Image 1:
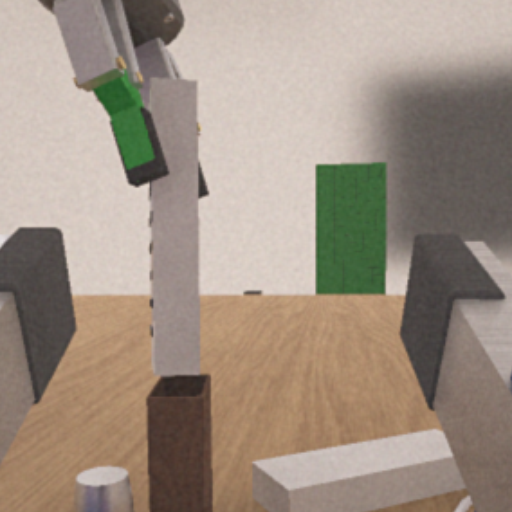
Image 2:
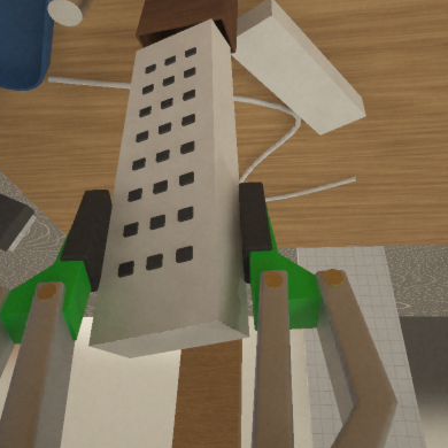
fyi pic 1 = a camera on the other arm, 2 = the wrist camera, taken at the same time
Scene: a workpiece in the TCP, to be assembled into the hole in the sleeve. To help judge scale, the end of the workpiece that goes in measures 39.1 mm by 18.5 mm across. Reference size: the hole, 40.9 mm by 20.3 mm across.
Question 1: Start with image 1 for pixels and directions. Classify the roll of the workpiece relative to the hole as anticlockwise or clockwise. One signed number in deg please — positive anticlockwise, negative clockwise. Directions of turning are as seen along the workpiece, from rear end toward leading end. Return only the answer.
11

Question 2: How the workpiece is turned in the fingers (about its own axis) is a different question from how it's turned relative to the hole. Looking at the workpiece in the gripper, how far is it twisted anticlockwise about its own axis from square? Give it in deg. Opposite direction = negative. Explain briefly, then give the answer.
Across its leading end, its midline runs from (152, 370) to (195, 368)
Square in the fingers, that would run from (154, 368) to (194, 369)
So it's rolled about 25° anticlockwise
=> 25

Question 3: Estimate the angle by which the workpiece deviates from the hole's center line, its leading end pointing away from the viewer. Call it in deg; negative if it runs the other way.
-4

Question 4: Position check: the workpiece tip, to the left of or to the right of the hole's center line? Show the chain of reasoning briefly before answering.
Leading end at (174, 369), hole at (180, 384)
Gap along the axis ≈ 6.7 mm
Pushed straight in, it lands at (174, 384)
Its miss has a component of 6.2 px to the left
Scale that way ≈ 2.31 px/mm
Offset = 6.2 / 2.31 = 2.7 mm
=> left

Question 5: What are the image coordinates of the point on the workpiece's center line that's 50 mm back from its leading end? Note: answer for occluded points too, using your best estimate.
(173, 254)

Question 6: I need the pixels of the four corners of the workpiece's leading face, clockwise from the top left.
(151, 364), (191, 363), (200, 374), (154, 376)

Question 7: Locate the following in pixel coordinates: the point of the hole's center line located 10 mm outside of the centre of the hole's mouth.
(180, 361)

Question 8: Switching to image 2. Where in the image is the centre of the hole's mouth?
(186, 43)

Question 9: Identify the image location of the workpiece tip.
(183, 49)

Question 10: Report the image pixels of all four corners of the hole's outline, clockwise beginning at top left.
(138, 35), (221, 19), (233, 51), (155, 65)

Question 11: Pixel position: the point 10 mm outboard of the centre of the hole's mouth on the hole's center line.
(184, 58)

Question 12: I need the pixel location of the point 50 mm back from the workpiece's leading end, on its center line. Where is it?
(179, 135)

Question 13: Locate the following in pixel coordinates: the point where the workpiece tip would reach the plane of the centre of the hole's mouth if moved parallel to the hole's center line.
(184, 39)

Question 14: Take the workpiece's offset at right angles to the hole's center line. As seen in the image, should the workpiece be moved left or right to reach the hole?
Right

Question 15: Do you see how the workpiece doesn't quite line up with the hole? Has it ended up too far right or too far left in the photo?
It's ended up too far left.
